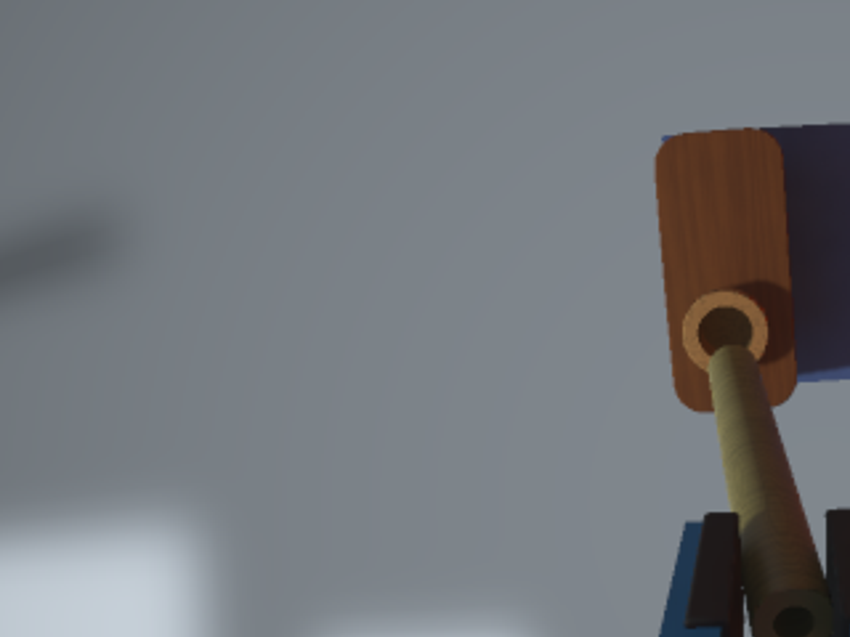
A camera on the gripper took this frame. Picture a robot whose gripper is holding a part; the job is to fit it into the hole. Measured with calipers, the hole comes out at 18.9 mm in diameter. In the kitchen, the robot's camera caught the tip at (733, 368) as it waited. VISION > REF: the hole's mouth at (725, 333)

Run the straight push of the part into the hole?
No. Swing the part's tail end 7° left and 7° toward the top of the picture, pivoting on its tip. Shift the part 4.1 mm left and 4.1 mm toward the top of the picture. Then push it straight in.
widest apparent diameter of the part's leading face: 50 px
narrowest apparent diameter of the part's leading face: 47 px
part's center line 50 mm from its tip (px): (748, 433)
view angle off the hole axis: 10°
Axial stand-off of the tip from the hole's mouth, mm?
Hard to tell from nearly end-on: probably 20 to 52 mm. A side view would settle it.
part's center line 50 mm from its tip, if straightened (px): (724, 410)
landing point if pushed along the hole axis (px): (737, 345)
